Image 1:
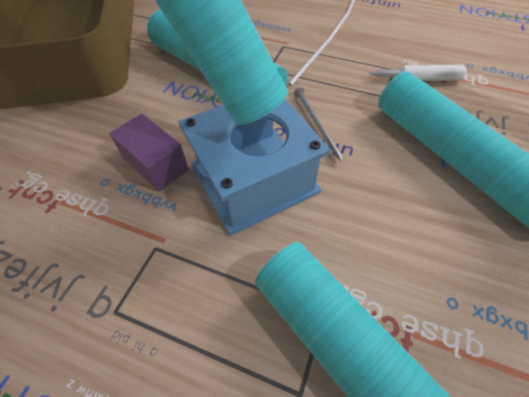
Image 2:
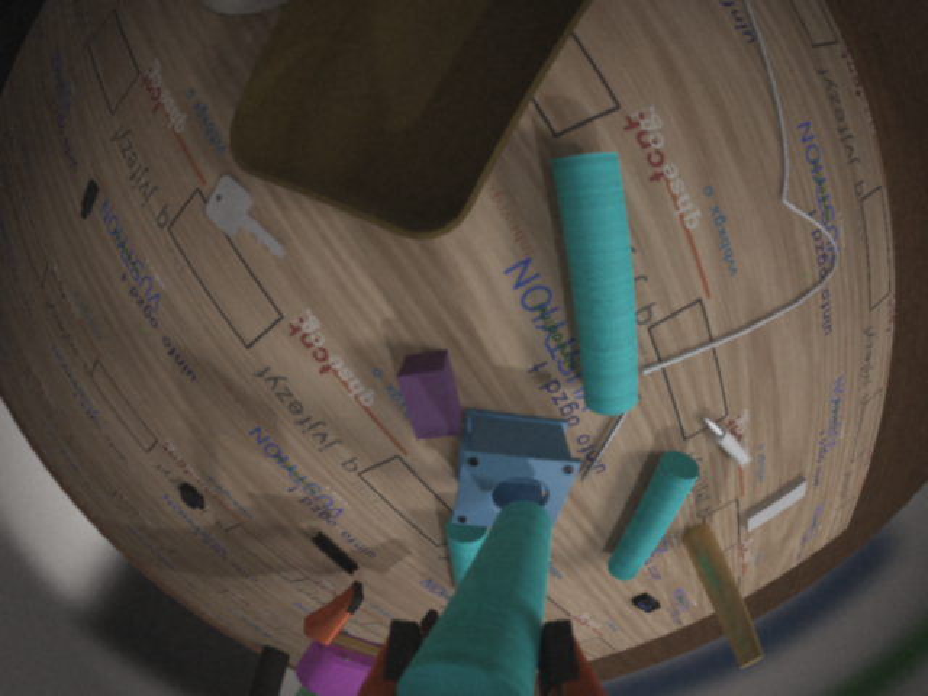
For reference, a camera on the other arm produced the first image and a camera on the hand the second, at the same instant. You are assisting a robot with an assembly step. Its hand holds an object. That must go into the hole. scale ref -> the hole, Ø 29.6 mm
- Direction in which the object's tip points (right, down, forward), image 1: [0.48, 0.70, 0.53]
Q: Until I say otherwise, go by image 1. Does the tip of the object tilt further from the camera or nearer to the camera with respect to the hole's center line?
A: Nearer
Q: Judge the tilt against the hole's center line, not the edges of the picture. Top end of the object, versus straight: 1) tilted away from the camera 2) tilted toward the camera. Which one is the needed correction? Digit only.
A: 2
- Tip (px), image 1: (260, 105)
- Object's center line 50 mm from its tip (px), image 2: (509, 571)
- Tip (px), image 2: (523, 526)
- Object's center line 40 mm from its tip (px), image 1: (211, 22)
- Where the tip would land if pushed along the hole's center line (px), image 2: (520, 500)
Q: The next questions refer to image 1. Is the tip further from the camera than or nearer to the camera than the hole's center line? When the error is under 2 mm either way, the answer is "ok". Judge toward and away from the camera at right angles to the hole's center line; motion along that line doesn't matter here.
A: ok
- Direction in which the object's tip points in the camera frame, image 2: [0.21, 0.09, 0.97]
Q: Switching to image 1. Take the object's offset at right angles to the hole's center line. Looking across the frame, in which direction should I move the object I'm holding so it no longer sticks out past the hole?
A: To the left.
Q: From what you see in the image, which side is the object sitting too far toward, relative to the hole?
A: The right
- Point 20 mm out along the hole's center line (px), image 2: (522, 526)
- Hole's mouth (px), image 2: (519, 498)
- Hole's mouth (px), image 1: (257, 132)
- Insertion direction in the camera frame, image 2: [0.00, -0.44, 0.90]
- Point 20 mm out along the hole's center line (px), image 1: (256, 101)
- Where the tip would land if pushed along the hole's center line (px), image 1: (261, 134)
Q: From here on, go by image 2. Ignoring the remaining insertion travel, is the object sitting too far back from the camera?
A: Yes.
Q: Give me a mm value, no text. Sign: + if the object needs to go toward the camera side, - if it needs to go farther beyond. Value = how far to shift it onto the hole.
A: 2
